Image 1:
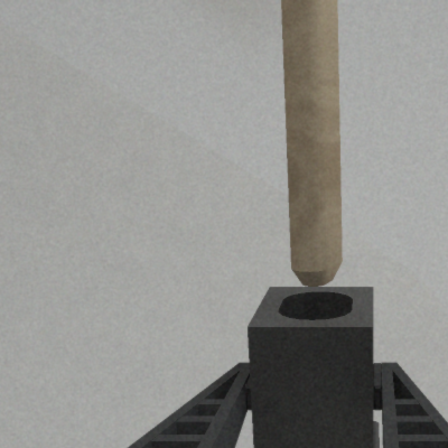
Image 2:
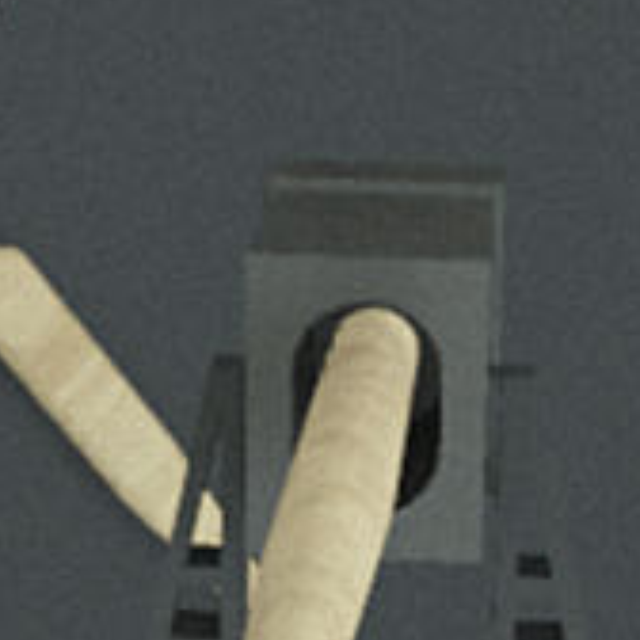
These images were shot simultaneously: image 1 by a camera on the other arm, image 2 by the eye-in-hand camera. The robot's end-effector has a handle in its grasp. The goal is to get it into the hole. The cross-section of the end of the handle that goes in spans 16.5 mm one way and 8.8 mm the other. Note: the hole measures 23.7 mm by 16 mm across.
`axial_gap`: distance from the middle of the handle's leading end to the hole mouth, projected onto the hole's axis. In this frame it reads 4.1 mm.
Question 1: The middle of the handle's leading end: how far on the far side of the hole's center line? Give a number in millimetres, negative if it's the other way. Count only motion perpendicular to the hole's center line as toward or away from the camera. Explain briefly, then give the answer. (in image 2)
Image 2: leading end at (365, 377), hole at (366, 411)
Image 1: leading end at (317, 282), hole at (316, 304)
Let g be the gap along the axis, d the offset away from image 2's camera, and s the offset to the right in image 2
s ≈ -0.8 mm
In image 2 it looks -3.4 mm out along the axis: 0.27 g + 0.96 d + 0.01 s = -3.4
In image 1 it looks 5.2 mm out along the axis: 0.96 g - 0.26 d - 0.07 s = 5.2
Solving: g = 4.1 mm, d = -4.7 mm
So: -4.7
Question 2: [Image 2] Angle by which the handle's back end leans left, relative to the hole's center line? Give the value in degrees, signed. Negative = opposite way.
1
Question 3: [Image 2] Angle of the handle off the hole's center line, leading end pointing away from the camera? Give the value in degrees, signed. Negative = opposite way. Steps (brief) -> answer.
If it were straight, the handle would be seen about 15° from end-on
It's seen about 14° from end-on
Its back end leans 15 - 14 = 1° closer to the camera, so its leading end points farther from the camera
So: 1
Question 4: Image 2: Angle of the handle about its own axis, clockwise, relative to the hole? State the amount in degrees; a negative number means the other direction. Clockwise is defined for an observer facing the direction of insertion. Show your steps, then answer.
Across its leading end, its midline runs from (341, 369) to (389, 385)
Matched to the hole, that would run from (340, 376) to (391, 378)
So it's rolled about 17° clockwise
So: 17
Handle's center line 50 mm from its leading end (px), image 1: (311, 47)
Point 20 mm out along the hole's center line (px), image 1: (314, 215)
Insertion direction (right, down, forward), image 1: [0.00, 0.96, 0.29]
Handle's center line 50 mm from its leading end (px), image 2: (331, 513)
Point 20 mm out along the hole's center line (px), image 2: (356, 464)
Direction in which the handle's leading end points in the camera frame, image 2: [-0.01, -0.28, 0.96]
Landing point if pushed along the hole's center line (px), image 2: (367, 367)
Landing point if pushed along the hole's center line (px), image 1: (318, 299)
